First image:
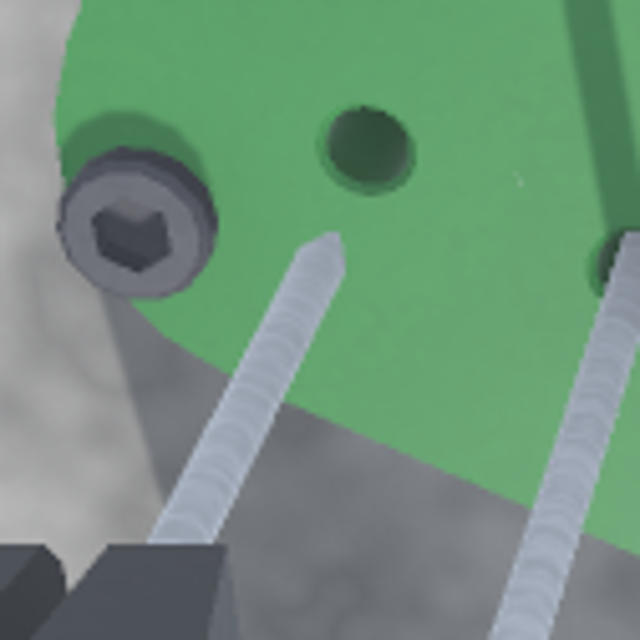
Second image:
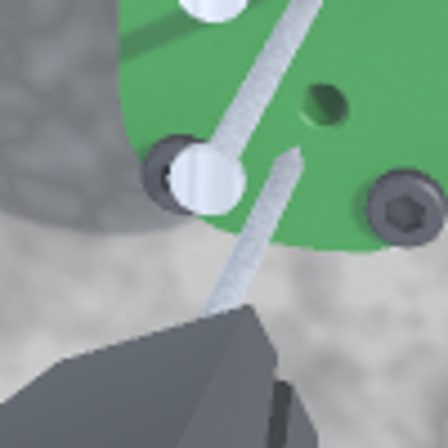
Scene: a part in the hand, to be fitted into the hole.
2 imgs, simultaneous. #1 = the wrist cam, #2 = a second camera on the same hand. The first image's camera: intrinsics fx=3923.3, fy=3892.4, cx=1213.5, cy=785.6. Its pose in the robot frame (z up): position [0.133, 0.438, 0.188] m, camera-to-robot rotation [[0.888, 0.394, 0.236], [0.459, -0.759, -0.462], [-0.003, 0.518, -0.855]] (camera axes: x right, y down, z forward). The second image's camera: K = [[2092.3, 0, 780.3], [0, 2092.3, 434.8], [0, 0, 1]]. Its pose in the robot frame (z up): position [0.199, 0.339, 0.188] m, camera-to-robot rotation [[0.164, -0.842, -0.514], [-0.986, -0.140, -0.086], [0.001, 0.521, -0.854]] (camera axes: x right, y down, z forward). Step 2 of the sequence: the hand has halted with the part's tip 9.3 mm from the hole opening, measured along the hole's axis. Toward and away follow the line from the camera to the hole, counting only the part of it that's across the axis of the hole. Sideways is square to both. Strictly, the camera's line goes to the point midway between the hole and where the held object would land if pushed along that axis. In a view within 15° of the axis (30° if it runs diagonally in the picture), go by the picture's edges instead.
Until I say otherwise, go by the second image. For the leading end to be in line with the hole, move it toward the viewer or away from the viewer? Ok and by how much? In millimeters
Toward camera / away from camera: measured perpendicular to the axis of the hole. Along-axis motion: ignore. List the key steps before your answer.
The second image: leading end at (297, 148), hole at (323, 106)
The first image: leading end at (335, 233), hole at (366, 149)
Let g be the gap along the axis, d the offset away from the second image's camera, and s the offset to the right in the second image
s ≈ -0.4 mm
In the second image it looks 3.7 mm out along the axis: 0.43 g + 0.9 d = 3.7
In the first image it looks 3.7 mm out along the axis: 0.42 g - 0.27 d + 0.87 s = 3.7
Solving: g = 9.4 mm, d = -0.4 mm
So: 0.4 mm away
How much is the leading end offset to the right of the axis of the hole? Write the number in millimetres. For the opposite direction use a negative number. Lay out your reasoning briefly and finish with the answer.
Leading end at (297, 148), hole at (323, 106)
Gap along the axis ≈ 9.3 mm
Pushed straight in, it lands at (320, 101)
Its miss has a component of 4.9 px to the left
Scale that way ≈ 12.87 px/mm
Offset = 4.9 / 12.87 = 0.4 mm
So: -0.4
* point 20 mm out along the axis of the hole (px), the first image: (268, 344)
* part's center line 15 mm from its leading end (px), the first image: (256, 391)
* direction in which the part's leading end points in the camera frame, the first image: [0.01, -0.52, 0.86]
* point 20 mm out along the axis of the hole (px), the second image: (271, 213)
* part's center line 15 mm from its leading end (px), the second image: (256, 234)
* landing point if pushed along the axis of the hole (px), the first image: (377, 148)
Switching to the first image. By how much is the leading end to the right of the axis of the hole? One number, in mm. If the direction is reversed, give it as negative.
+0.4
